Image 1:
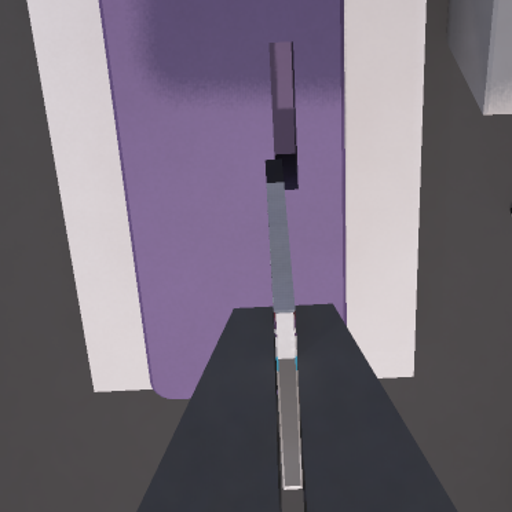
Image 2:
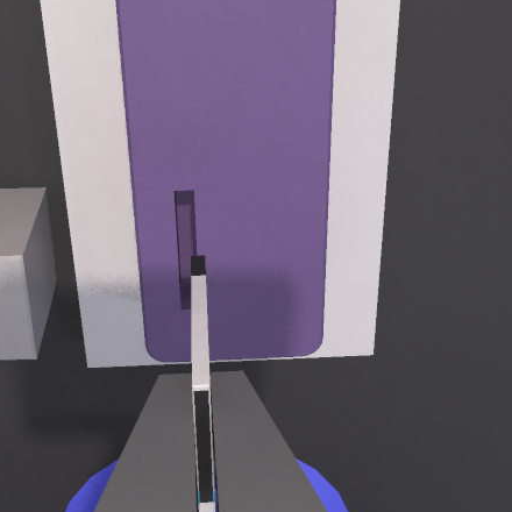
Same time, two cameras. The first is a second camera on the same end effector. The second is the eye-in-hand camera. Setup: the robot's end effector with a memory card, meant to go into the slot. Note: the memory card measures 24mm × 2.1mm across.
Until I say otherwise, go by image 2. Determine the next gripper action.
Shift the memory card 2.0 mm to the left and 3.3 mm further from the camera. Then push it straight in.
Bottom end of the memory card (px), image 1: (277, 239)
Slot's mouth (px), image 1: (284, 119)
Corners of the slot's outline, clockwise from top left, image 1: (268, 42), (293, 41), (298, 189), (276, 190)
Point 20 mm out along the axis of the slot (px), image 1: (288, 180)
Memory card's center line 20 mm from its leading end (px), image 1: (283, 333)
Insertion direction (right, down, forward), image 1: [-0.02, -0.48, 0.88]
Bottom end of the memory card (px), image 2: (201, 322)
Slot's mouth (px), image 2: (187, 252)
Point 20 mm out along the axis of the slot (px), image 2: (188, 307)
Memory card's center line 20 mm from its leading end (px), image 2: (203, 403)
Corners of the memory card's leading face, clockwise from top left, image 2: (191, 255), (205, 254), (210, 384), (197, 384)
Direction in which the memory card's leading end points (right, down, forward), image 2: [0.00, -0.48, 0.88]
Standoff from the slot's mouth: 30.0 mm
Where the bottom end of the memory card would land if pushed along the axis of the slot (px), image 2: (197, 236)
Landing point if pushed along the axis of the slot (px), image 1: (272, 138)
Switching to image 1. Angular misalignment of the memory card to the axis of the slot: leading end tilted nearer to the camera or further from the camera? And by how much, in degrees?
0°
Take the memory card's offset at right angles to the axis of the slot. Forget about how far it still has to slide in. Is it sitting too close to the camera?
No
